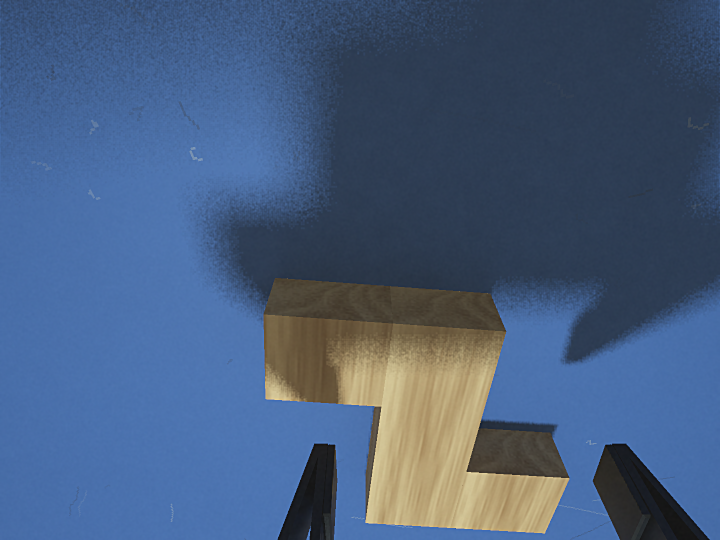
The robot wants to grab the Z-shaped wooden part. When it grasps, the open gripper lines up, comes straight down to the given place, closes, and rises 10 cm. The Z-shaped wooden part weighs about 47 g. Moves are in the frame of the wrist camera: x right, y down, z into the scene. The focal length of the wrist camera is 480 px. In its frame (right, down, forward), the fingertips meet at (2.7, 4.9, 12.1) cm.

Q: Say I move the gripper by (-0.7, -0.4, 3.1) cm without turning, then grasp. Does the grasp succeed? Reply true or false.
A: true
